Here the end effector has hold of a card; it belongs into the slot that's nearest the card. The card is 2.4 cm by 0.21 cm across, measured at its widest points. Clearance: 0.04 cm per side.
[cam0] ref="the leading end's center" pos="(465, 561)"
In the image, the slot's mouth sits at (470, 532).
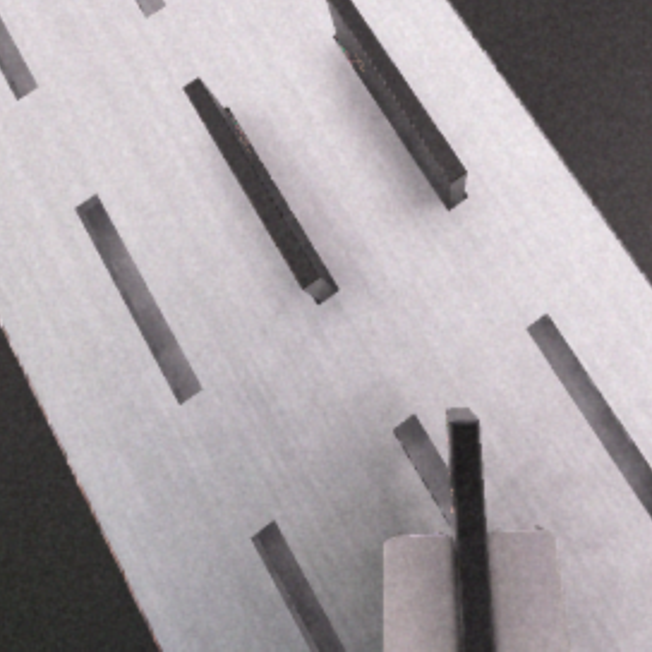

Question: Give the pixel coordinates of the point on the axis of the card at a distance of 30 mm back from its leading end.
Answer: (476, 627)

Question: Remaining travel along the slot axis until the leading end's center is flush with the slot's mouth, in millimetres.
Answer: Can't tell exactly from nearly end-on: roughly 11 to 27 mm. A look from the side would help.

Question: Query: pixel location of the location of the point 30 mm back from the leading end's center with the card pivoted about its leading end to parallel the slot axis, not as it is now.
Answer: (476, 627)

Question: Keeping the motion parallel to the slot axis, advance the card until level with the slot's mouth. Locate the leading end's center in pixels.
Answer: (460, 529)

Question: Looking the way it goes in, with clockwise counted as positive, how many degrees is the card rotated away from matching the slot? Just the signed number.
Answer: +31

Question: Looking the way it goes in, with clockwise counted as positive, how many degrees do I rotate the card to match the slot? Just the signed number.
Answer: -31

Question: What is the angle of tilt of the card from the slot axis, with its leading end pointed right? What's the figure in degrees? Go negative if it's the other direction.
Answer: 0

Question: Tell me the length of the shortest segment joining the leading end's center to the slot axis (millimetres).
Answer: 1 mm
